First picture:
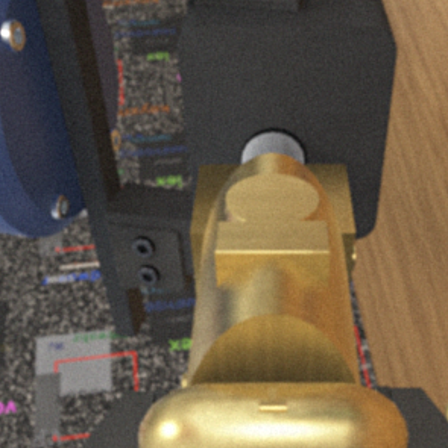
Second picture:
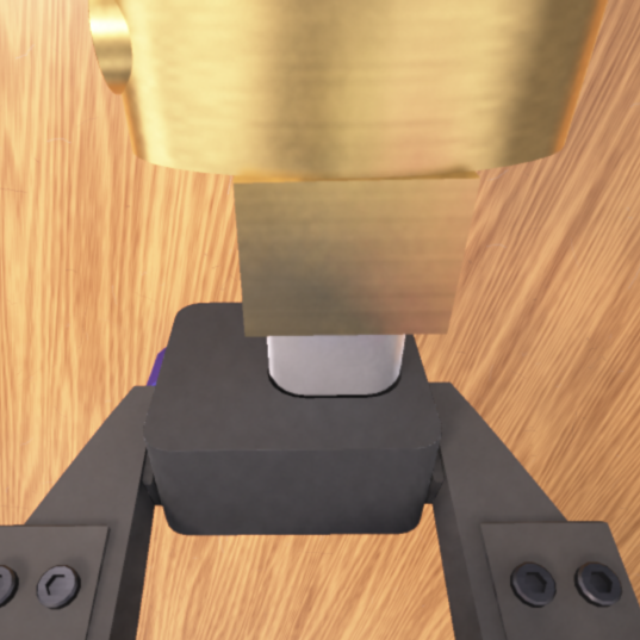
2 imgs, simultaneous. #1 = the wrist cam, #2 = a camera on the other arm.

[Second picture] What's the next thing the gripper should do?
It's lined up and straight, so push it straight in.
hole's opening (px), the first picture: (274, 179)
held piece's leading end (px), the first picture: (273, 179)
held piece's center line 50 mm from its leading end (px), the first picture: (273, 373)
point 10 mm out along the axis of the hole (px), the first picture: (274, 208)
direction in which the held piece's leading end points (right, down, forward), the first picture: [-0.01, -0.72, 0.69]
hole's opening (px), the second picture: (333, 371)
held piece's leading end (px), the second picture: (333, 371)
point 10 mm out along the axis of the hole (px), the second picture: (336, 318)
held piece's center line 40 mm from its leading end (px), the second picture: (348, 89)
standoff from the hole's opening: 0 mm
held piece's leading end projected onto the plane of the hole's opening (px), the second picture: (333, 372)
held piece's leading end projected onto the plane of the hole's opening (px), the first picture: (273, 178)

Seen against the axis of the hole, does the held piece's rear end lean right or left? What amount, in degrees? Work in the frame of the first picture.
right, 0.2 deg
